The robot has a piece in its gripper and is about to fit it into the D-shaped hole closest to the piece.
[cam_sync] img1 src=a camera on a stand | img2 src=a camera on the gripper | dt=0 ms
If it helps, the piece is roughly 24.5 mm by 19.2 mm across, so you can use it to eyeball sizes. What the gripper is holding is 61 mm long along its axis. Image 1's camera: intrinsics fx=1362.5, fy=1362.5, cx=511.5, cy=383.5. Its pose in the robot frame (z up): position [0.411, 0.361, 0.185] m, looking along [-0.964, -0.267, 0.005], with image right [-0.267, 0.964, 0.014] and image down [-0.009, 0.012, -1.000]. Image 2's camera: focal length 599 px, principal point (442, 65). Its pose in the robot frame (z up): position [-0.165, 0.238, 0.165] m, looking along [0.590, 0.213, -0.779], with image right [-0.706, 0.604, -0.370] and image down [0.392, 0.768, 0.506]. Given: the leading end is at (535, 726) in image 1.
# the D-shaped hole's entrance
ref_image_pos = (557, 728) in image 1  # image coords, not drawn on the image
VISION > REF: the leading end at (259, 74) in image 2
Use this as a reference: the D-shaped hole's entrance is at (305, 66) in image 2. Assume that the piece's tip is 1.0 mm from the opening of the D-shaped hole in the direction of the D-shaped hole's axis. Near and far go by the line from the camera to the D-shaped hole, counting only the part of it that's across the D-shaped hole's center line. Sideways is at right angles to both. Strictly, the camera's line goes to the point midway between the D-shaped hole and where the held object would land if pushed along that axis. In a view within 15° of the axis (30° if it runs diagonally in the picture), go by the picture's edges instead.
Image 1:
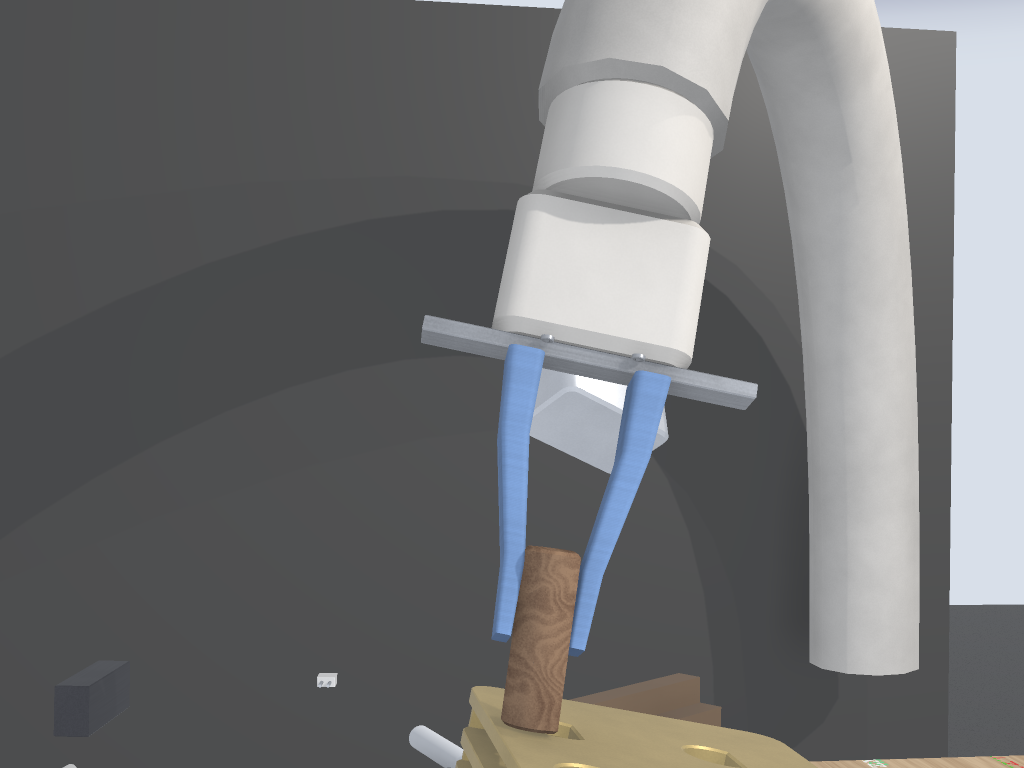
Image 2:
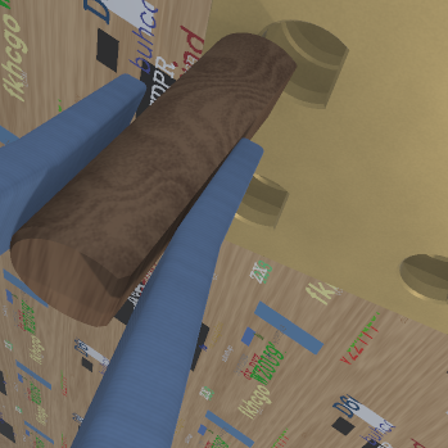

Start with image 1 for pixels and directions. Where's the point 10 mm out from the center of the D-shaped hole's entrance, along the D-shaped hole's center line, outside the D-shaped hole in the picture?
(562, 700)

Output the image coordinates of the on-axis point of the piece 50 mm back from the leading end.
(554, 582)

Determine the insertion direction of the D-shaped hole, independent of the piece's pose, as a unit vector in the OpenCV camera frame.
[-0.20, 0.98, -0.04]

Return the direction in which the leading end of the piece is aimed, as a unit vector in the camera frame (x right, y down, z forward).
[-0.14, 0.99, -0.07]

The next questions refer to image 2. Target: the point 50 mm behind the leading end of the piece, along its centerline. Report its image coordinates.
(121, 231)

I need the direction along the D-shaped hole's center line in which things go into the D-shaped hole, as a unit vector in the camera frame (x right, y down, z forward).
[0.20, -0.60, 0.78]

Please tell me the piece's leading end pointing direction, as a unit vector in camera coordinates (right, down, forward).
[0.24, -0.54, 0.81]

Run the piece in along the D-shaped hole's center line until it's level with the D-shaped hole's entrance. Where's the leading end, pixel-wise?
(261, 71)

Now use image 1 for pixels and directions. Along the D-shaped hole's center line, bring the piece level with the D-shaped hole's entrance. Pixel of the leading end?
(534, 729)

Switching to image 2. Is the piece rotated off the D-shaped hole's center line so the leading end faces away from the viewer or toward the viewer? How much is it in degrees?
Away, 2 deg

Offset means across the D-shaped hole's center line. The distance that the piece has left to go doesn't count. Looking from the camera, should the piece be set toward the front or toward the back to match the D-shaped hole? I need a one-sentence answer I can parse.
It should be set toward the front.

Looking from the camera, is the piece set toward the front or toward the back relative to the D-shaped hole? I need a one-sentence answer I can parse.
It is set toward the back.

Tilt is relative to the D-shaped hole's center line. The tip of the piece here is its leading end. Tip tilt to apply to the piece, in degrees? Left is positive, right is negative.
+4°

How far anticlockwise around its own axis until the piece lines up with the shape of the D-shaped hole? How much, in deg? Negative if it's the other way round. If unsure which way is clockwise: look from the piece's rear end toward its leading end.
+7

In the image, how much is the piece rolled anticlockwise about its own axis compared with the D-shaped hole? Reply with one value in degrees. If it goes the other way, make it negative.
-7
